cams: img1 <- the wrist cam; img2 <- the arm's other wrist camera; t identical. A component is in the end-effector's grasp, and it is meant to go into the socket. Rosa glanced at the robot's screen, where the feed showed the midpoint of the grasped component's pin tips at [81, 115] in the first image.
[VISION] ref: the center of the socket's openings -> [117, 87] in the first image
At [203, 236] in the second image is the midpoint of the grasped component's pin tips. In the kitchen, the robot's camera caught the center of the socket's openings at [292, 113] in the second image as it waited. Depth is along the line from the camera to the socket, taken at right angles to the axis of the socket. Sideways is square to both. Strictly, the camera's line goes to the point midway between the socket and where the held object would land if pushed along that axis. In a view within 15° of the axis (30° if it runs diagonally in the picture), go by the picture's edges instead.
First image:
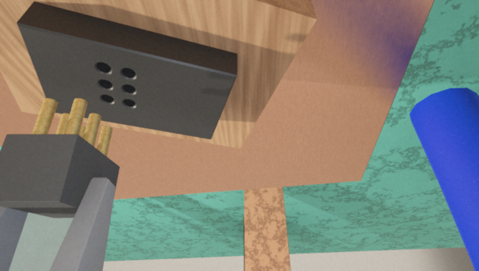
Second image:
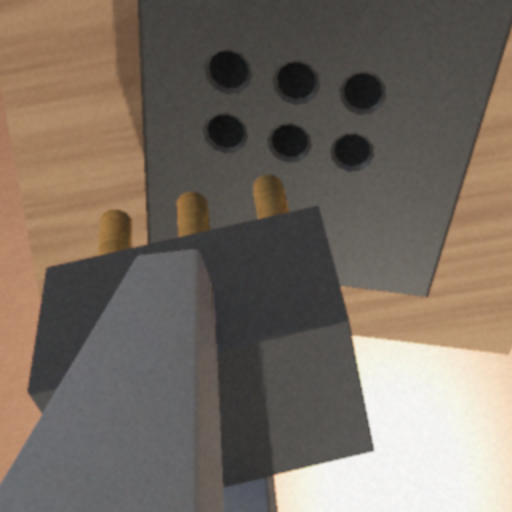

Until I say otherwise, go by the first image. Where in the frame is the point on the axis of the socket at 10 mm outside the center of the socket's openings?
[112, 101]
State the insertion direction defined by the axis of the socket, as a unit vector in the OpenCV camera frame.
[0.00, -0.82, 0.58]
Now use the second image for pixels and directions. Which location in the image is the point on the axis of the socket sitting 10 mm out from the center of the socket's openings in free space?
[289, 142]
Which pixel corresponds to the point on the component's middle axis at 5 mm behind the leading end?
[205, 254]
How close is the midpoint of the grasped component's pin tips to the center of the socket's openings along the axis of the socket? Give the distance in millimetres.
30.8 mm
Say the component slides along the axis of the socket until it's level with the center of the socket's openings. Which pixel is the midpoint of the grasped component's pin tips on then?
[225, 136]
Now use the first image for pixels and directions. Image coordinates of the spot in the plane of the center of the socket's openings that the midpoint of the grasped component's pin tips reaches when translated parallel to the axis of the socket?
[102, 68]
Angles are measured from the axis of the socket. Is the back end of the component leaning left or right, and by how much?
Right, 6°
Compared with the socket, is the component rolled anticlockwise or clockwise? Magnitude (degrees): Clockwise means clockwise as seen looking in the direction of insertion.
17 degrees anticlockwise
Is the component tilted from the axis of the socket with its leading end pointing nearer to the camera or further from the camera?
nearer
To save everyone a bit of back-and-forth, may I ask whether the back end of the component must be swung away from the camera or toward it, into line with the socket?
Toward
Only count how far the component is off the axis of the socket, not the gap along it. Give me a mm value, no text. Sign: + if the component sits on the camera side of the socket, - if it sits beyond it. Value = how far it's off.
9.4
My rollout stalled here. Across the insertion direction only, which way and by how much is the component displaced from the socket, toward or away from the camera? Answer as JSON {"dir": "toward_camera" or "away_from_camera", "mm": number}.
{"dir": "toward_camera", "mm": 9.4}
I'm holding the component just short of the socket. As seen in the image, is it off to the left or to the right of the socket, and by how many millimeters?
To the left, 9.8 mm
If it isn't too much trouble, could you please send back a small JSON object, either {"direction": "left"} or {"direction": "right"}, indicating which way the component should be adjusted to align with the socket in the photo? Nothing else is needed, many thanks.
{"direction": "right"}
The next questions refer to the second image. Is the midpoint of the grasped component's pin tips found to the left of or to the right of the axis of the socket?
left
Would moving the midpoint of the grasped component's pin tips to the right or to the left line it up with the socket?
right
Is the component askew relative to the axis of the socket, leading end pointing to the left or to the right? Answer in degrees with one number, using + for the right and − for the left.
-10
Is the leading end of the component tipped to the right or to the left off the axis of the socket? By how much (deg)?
10 degrees left
